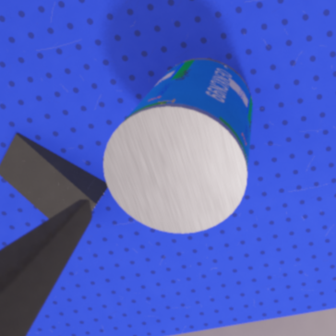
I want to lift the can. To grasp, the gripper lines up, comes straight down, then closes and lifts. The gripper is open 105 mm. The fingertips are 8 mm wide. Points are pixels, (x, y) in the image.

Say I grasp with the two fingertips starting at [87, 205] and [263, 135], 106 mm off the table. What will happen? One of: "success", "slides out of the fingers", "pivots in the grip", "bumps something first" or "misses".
success
